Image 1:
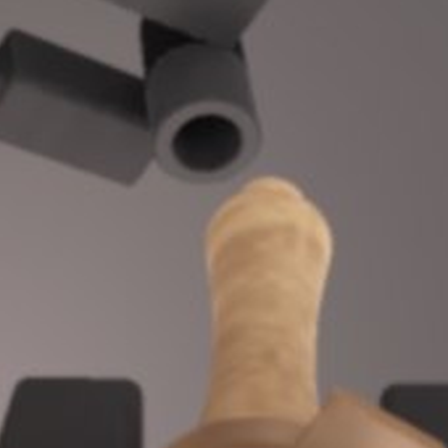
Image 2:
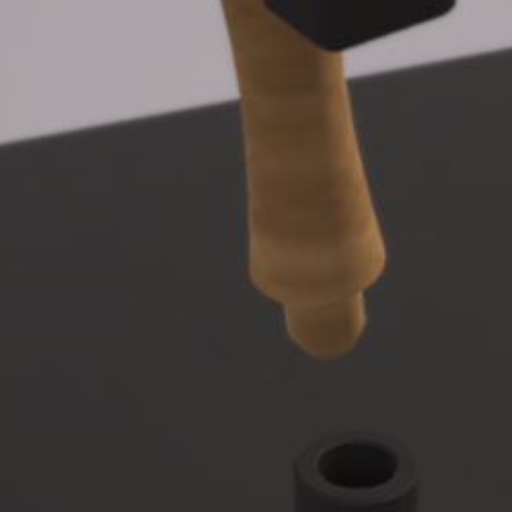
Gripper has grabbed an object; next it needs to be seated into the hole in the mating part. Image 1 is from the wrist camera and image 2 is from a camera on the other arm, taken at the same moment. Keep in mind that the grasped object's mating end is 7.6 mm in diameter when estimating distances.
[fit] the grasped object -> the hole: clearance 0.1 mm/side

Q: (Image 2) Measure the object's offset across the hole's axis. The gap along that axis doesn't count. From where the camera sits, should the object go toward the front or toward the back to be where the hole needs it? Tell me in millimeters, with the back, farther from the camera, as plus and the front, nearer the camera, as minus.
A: -4.8 mm

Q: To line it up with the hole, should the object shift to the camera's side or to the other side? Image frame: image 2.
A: the camera's side

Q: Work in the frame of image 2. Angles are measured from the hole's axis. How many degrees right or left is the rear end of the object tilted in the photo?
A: 6° left.

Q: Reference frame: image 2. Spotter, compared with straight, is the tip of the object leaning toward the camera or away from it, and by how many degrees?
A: Away from the camera, 15°

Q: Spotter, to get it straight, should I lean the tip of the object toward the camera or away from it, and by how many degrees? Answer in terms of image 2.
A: Toward the camera, 15°

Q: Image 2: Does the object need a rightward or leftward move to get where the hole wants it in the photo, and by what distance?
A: Rightward, 3.0 mm
